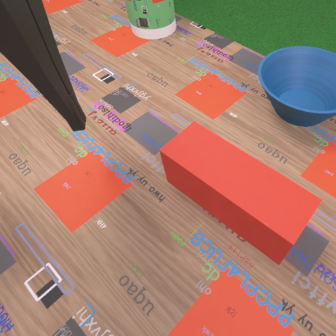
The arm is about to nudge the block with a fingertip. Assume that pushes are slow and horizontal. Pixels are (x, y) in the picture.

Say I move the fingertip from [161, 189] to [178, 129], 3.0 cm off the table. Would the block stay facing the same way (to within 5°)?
No
